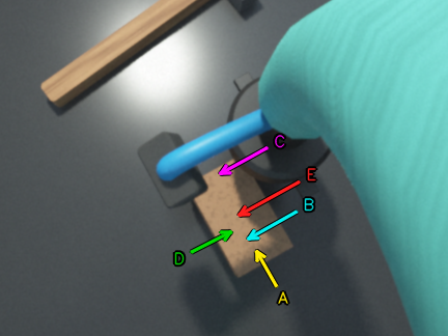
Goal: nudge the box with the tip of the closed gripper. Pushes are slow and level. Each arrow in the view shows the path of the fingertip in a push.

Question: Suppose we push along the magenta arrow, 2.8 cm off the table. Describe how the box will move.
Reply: It slides, and turns counterclockwise by about 25° (seen from above).
